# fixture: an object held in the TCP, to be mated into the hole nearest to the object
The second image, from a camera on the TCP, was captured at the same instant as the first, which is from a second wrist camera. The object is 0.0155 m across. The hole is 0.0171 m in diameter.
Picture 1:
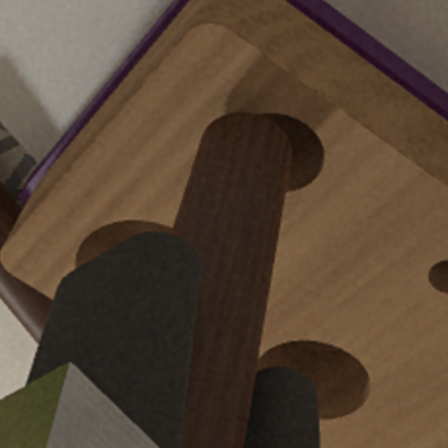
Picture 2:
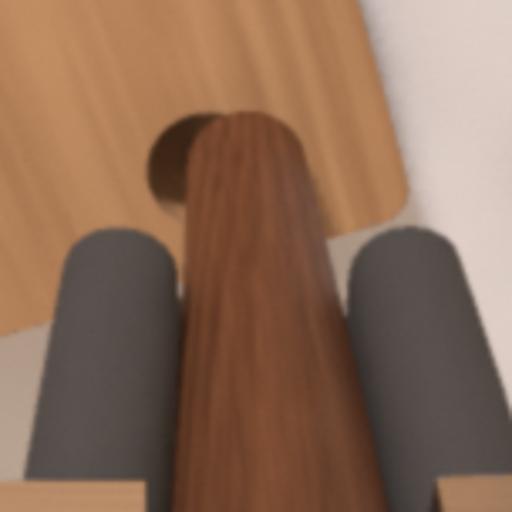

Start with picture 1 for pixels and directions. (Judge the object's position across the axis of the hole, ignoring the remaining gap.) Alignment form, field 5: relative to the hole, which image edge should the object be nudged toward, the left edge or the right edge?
Right edge
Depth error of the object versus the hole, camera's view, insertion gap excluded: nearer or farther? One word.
nearer
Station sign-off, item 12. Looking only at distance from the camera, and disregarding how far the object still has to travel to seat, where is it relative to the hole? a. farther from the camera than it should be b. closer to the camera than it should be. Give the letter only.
b
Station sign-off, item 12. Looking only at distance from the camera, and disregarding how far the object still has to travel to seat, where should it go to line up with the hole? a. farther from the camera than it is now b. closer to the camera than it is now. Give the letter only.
a
